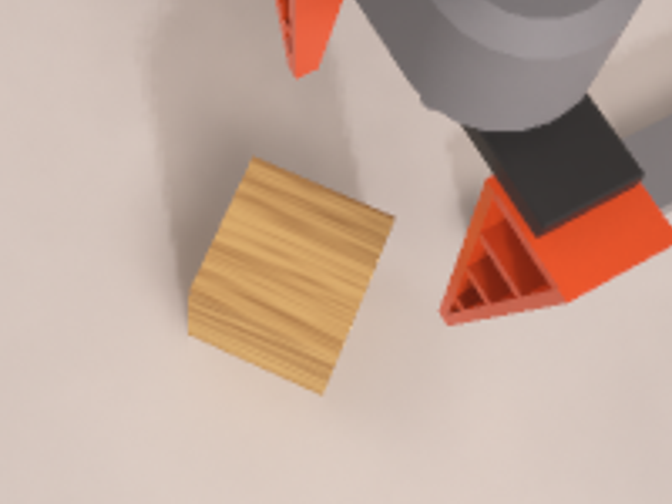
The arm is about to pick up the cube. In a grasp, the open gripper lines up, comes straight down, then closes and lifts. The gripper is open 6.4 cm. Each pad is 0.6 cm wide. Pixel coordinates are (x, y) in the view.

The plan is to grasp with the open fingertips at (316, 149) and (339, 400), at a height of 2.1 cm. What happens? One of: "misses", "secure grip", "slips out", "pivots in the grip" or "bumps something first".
secure grip
